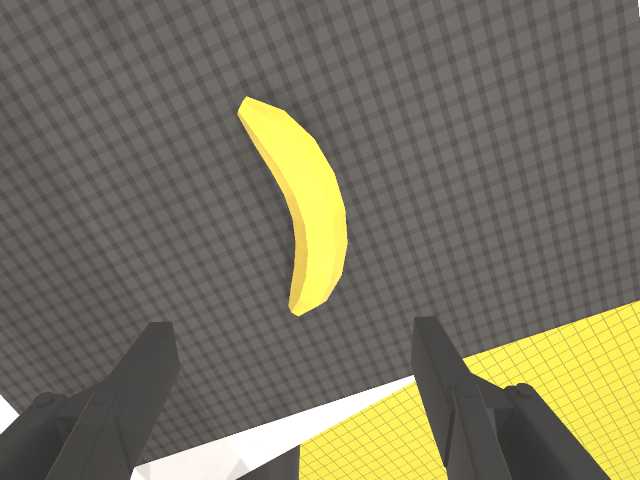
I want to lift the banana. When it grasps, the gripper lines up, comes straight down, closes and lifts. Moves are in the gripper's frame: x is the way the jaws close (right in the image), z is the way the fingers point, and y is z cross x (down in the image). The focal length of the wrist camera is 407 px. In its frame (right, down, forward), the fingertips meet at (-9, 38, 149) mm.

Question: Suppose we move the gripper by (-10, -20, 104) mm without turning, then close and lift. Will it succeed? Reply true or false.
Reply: true
